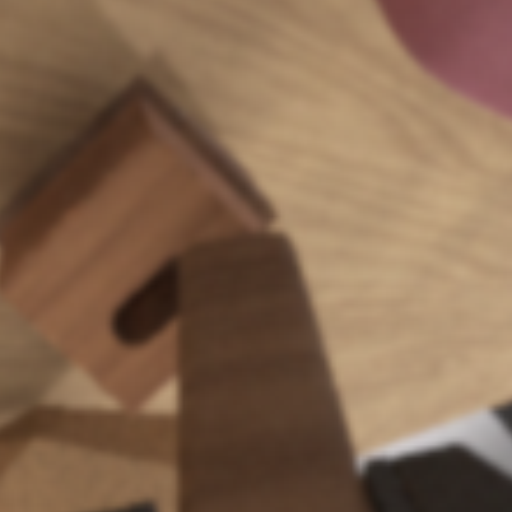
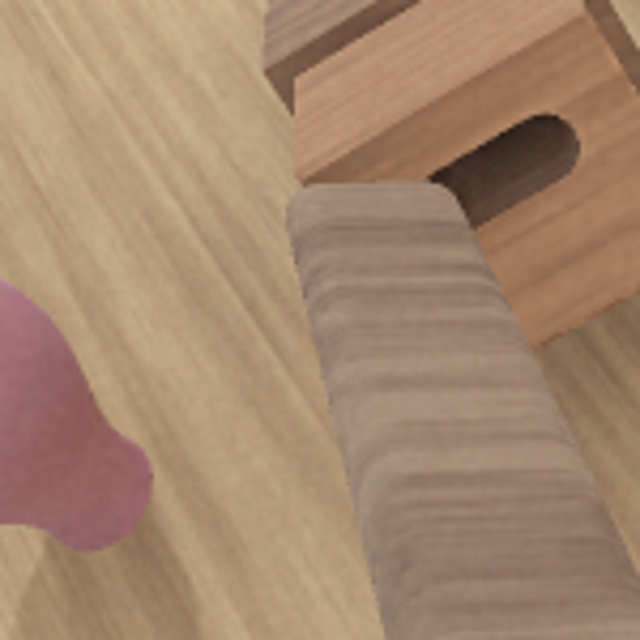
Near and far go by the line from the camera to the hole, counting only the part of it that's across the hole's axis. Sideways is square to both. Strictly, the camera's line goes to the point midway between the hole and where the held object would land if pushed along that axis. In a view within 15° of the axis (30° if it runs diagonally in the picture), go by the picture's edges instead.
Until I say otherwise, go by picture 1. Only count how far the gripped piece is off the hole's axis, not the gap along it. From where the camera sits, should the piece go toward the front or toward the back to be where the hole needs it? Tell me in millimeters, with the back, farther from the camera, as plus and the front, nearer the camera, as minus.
+2 mm
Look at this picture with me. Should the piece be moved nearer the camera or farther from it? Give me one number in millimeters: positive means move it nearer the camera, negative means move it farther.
-2 mm
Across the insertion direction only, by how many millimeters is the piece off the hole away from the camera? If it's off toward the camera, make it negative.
-2 mm
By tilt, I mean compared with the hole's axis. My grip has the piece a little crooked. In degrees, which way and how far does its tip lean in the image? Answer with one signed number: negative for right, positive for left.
-5°
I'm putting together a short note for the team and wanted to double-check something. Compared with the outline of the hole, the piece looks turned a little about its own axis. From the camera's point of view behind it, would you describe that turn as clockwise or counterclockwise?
Clockwise
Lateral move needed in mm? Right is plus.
-12 mm
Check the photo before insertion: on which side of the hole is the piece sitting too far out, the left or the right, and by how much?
The right, 12 mm
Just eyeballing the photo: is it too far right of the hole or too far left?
It's too far right.
